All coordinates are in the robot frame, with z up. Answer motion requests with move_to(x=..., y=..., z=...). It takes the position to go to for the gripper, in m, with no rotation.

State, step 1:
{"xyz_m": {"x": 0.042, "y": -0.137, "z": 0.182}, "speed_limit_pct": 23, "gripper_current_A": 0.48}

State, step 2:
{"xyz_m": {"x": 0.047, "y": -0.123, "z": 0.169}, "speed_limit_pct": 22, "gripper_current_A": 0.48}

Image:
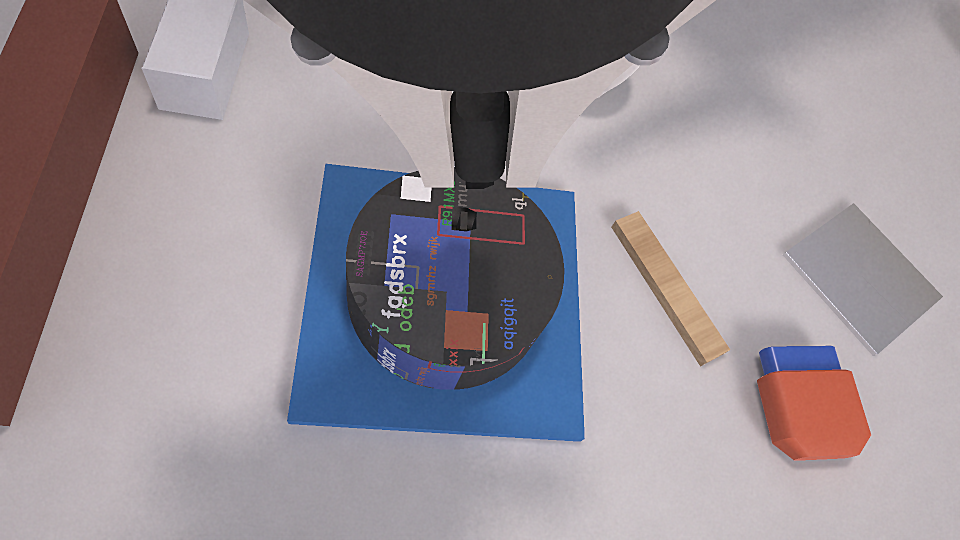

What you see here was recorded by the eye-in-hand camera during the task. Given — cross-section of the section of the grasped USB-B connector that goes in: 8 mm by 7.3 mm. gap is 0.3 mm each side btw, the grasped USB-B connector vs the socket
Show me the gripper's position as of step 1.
{"x": 0.042, "y": -0.137, "z": 0.182}
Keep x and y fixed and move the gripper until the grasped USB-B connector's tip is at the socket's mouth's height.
move_to(x=0.047, y=-0.123, z=0.134)
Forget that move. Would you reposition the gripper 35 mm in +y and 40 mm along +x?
move_to(x=0.087, y=-0.088, z=0.169)
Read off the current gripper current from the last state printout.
0.48 A
